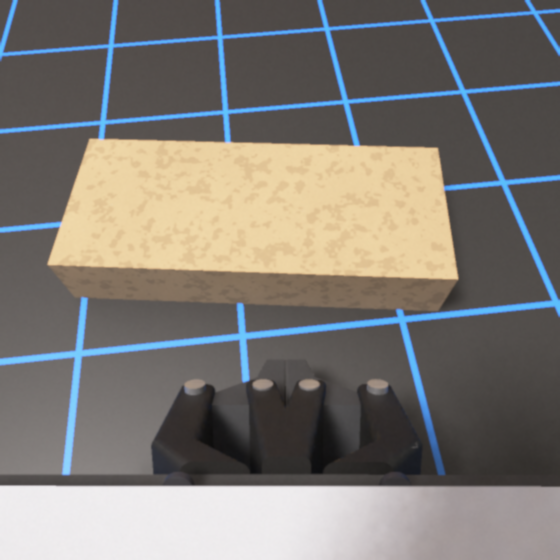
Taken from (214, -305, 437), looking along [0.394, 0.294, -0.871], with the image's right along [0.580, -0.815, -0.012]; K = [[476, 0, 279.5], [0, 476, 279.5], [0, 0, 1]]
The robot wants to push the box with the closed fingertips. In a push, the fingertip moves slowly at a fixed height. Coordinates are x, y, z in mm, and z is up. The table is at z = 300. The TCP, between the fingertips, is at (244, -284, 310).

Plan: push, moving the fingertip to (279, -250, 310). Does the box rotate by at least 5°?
No

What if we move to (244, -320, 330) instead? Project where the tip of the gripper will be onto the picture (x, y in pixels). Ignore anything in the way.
(424, 464)

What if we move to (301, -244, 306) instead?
(286, 200)

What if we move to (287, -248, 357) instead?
(265, 110)

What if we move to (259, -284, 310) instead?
(316, 351)
